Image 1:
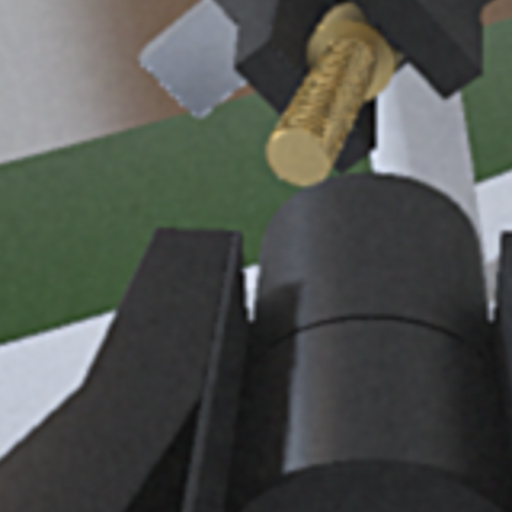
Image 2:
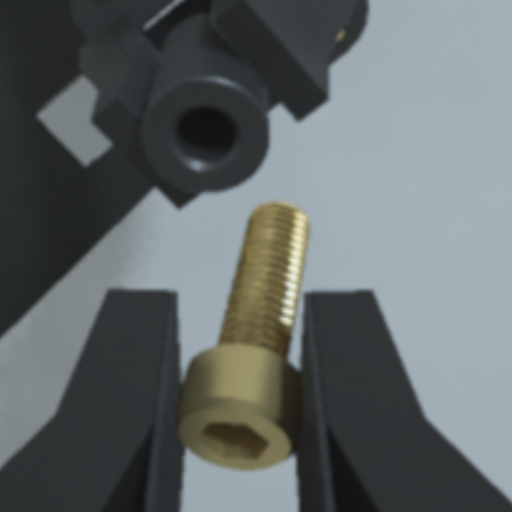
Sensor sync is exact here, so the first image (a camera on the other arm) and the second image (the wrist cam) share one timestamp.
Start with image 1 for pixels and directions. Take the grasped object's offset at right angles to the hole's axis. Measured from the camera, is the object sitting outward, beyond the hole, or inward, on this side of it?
Outward
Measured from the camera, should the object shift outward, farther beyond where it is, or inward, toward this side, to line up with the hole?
Inward
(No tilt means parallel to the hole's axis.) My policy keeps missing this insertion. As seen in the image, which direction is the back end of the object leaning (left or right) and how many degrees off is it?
Right, 13 degrees
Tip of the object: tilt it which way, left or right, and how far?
13° to the right
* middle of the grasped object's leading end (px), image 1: (297, 158)
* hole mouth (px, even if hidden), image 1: (371, 258)
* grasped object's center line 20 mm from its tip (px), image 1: (340, 79)
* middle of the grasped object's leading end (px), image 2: (279, 223)
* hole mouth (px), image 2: (205, 138)
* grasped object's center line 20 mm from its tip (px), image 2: (254, 344)
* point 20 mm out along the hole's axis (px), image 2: (198, 206)
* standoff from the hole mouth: 25.7 mm
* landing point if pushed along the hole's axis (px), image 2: (272, 133)
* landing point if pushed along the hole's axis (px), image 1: (280, 305)
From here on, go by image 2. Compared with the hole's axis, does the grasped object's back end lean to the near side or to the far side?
far side
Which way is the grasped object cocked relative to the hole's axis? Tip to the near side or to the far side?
near side
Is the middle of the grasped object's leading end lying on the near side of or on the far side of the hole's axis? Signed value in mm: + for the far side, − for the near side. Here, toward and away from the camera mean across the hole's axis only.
-1.1
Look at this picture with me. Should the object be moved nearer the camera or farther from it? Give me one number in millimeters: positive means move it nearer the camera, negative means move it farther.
-1.1 mm
